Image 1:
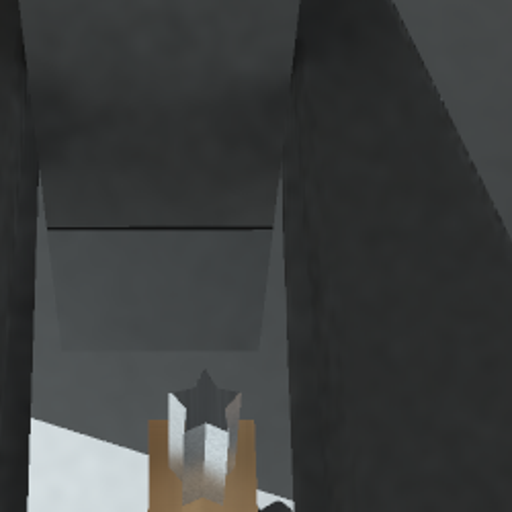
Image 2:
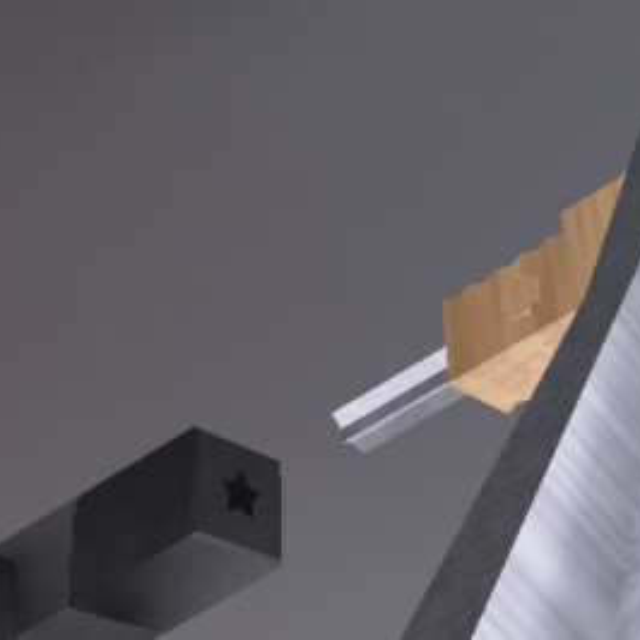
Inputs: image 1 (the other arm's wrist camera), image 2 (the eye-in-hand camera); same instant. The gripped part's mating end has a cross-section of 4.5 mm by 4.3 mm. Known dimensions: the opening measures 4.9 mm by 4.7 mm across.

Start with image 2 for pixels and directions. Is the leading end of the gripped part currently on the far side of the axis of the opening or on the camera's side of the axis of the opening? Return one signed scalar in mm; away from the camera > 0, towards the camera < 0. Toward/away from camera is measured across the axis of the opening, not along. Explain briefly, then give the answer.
Image 2: tip at (351, 429), opening at (240, 494)
Image 1: tip at (205, 403), opening at (160, 261)
Let g be the gap along the axis, d the offset away from image 2's camera, and s the offset downward in image 2
s ≈ -0.1 mm
In image 2 it looks 9.9 mm out along the axis: 0.78 g + 0.62 d = 9.9
In image 1 it looks 8.7 mm out along the axis: 0.43 g - 0.57 d + 0.7 s = 8.7
Solving: g = 15.6 mm, d = -3.6 mm
Answer: -3.6
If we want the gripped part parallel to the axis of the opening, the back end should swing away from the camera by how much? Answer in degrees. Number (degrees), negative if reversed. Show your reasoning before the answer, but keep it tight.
If it were straight, the gripped part would be seen about 56° from end-on
It's seen about 55° from end-on
Its back end leans 56 - 55 = 1° towards the camera, so its tip points away from the camera
Answer: 1
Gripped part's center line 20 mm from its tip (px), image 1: (200, 507)
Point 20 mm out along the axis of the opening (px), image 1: (160, 395)
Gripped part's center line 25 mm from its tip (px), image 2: (581, 295)
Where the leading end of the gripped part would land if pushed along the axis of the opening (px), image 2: (216, 508)
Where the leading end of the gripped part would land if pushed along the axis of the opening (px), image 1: (211, 298)
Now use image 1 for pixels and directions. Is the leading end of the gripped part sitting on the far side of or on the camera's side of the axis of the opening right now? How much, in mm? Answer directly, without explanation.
Camera's side, 2.2 mm
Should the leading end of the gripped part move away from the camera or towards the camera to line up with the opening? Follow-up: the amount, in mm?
Away, 2.2 mm
